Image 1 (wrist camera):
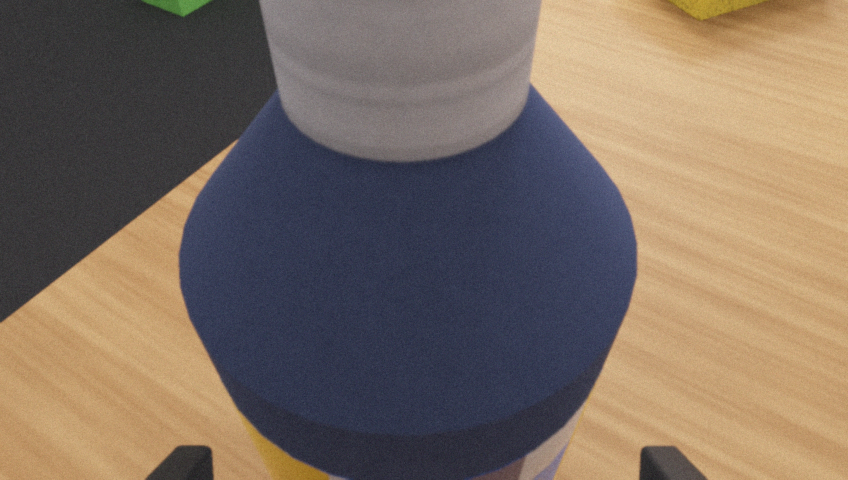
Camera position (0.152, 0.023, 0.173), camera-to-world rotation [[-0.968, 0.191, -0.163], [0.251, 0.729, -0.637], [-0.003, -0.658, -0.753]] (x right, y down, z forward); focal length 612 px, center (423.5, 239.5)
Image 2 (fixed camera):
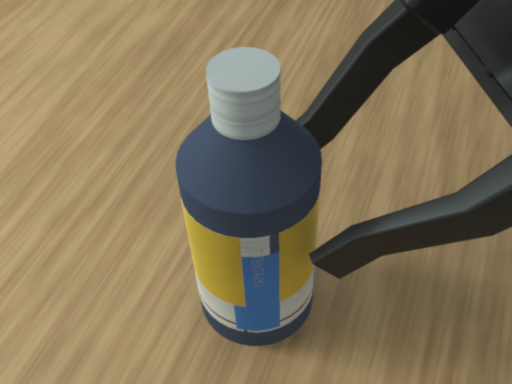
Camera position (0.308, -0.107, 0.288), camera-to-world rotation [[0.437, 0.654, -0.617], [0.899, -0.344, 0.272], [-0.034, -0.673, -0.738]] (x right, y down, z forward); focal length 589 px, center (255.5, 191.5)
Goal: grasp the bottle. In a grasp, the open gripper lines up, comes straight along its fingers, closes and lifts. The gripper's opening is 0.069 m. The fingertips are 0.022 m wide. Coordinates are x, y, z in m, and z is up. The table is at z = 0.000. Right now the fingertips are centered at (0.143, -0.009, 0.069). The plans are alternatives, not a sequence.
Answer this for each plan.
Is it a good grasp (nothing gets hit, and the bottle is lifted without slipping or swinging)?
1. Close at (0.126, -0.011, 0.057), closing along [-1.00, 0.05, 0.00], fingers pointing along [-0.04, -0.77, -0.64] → No
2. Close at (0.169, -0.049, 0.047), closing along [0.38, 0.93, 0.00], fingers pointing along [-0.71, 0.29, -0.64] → No
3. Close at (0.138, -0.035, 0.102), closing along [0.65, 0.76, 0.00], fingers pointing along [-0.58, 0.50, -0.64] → Yes
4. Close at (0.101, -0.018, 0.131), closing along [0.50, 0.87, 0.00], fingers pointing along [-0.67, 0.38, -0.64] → Yes
